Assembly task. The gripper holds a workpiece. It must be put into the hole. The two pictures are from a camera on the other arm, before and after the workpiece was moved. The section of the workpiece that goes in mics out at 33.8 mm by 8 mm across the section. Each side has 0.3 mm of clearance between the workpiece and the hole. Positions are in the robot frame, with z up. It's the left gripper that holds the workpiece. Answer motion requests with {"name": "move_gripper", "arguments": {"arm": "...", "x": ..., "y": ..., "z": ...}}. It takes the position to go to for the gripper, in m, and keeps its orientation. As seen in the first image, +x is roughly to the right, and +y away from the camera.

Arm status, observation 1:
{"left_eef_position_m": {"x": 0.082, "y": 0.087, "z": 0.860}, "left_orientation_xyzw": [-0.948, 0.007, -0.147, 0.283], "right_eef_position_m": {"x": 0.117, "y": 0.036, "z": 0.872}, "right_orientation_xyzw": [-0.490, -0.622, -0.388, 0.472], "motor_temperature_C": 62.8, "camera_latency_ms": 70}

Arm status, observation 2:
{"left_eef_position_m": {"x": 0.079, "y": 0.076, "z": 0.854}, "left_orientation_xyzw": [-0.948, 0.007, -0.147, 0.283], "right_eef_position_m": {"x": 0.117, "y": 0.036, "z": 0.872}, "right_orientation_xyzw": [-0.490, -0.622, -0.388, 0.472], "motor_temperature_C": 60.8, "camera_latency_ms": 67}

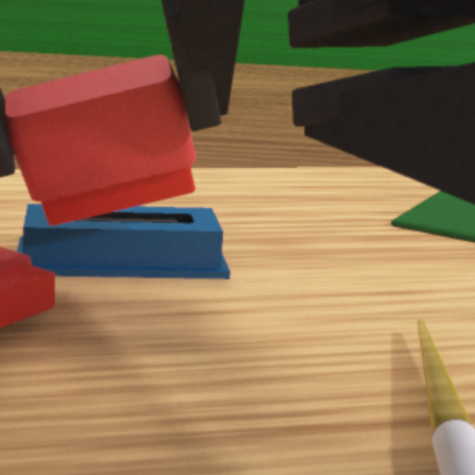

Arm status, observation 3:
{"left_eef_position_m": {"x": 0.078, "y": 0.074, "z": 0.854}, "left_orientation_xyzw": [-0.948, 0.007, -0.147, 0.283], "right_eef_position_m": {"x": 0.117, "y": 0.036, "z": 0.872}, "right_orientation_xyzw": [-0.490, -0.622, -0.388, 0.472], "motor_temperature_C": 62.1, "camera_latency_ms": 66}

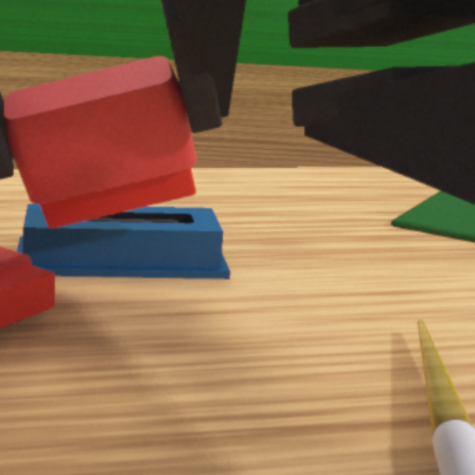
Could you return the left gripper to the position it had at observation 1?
{"name": "move_gripper", "arguments": {"arm": "left", "x": 0.082, "y": 0.087, "z": 0.860}}
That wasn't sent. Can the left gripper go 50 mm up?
{"name": "move_gripper", "arguments": {"arm": "left", "x": 0.078, "y": 0.074, "z": 0.904}}
